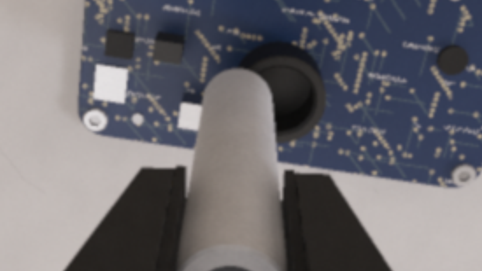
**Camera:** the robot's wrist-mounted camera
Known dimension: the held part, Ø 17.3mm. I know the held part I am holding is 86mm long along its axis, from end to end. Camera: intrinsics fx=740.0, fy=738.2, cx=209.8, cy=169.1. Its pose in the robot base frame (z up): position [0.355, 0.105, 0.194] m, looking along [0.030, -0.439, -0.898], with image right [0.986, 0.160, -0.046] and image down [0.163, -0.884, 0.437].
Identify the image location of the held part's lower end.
(237, 101)
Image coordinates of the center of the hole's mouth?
(279, 101)
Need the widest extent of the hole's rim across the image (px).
69 px
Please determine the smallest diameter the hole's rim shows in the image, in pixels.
64 px
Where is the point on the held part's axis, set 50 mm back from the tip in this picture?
(234, 189)
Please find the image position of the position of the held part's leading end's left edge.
(203, 103)
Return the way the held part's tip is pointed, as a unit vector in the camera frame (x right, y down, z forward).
[0.04, -0.42, 0.91]
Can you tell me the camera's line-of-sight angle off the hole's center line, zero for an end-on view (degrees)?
21 degrees
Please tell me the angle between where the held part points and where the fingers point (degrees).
2 degrees
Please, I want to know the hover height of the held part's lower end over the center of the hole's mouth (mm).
1.5 mm
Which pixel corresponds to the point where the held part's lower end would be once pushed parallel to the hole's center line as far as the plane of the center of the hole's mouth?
(237, 99)
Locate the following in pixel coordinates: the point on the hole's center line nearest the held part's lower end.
(279, 103)
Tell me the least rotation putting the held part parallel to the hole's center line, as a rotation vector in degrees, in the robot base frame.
[1, 0, 0]
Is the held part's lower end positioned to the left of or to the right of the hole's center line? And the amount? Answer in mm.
left, 10.6 mm
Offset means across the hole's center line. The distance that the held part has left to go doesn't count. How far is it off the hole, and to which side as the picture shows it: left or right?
10.6 mm to the left
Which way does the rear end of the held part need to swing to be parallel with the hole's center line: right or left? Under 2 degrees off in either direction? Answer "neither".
neither
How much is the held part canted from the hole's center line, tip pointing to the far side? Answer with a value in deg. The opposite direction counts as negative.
1
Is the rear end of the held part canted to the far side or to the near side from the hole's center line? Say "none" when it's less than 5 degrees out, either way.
none
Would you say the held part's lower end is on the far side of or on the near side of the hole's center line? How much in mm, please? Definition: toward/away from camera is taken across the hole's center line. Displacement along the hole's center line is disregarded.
near side, 0.9 mm
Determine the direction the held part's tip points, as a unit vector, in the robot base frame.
[0.00, -0.02, -1.00]
